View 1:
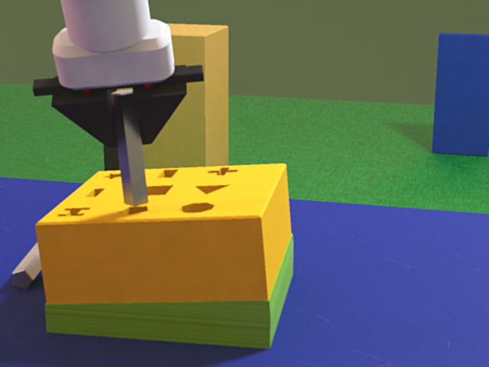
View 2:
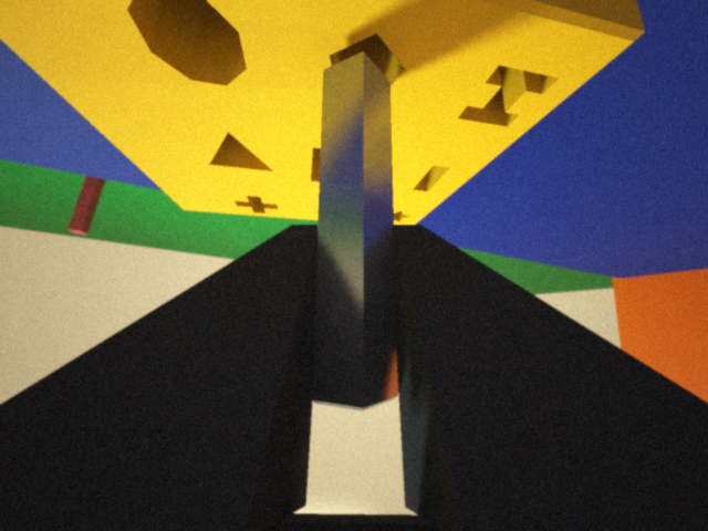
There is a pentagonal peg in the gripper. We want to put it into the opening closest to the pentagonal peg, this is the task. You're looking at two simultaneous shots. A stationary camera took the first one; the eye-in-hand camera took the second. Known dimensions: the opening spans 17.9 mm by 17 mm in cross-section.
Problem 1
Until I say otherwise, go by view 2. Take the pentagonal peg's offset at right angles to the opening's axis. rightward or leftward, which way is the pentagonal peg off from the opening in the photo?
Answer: leftward

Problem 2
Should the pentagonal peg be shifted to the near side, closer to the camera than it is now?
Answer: No

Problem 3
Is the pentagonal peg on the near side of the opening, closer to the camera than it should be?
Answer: Yes
